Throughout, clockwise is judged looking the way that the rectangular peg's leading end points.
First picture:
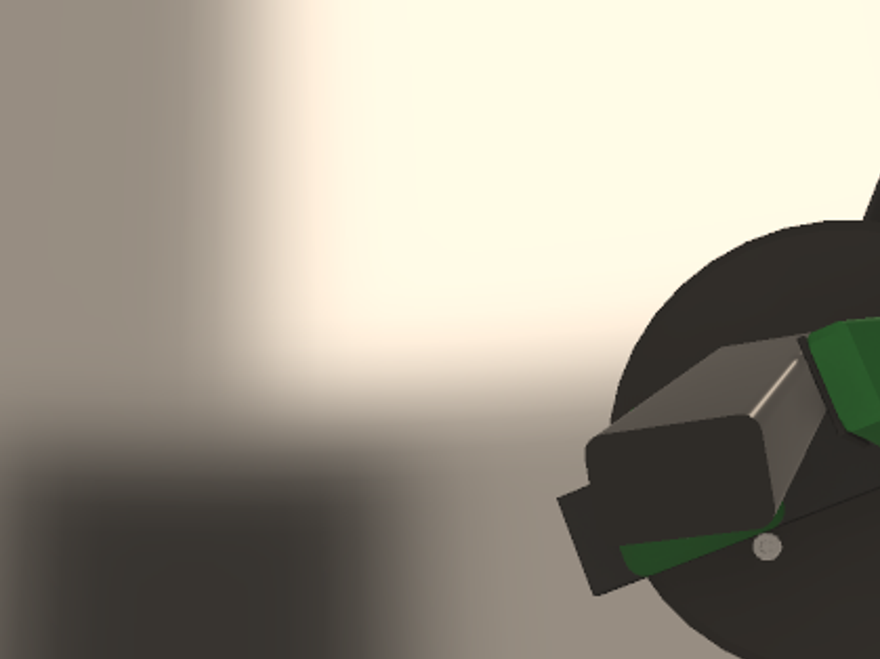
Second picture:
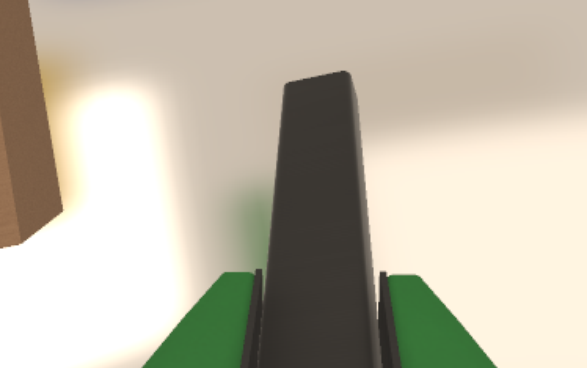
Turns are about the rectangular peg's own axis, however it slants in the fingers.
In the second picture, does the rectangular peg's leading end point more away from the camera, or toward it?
Away
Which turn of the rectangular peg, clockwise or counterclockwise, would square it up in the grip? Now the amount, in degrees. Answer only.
14° clockwise
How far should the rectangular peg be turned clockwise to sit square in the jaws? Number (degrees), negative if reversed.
+14
